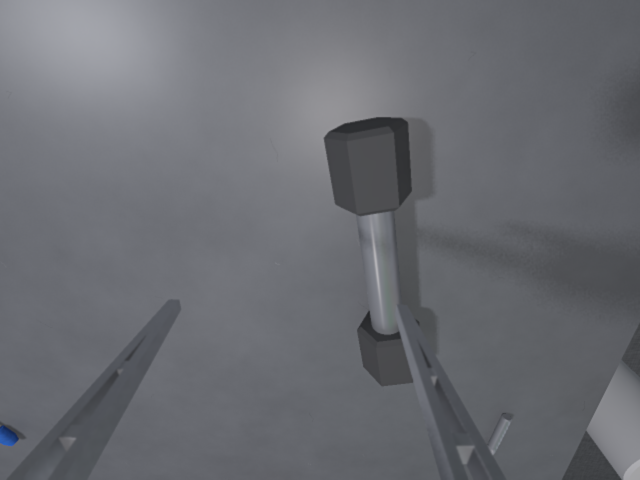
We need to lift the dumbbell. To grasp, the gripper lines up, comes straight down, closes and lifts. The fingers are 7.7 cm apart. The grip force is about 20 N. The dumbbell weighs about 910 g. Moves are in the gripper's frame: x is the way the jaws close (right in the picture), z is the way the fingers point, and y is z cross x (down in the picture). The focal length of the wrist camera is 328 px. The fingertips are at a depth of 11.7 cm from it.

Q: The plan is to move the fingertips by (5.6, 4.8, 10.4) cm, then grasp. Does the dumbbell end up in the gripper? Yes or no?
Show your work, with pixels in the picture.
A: Open fingertips: (327, 266) and (436, 268)
Their height above the table: 1.7 cm
Way in: clear.
The fingers overlap it by 1.6 cm from their tips.
Width at the pads: 2.5 cm
Once gripped, the pads press on it about 10° from head-on.
Weight: about 910 g
Center of mass: (381, 268), 0.1 cm horizontally from the middle of where it's gripped
The pads can hold that.
Answer: Yes
